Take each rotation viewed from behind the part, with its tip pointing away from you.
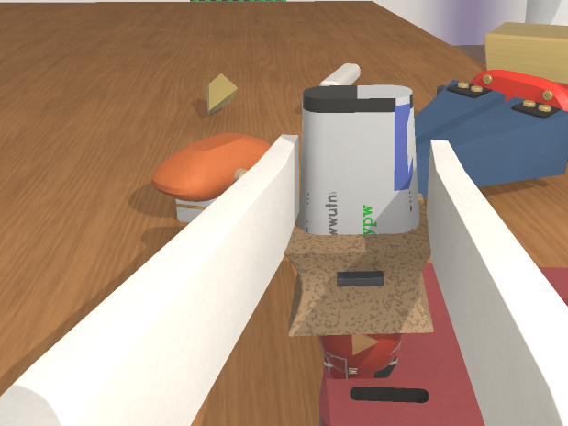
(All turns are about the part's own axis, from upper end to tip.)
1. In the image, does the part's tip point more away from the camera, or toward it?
Away

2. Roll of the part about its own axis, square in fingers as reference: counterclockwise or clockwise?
Counterclockwise
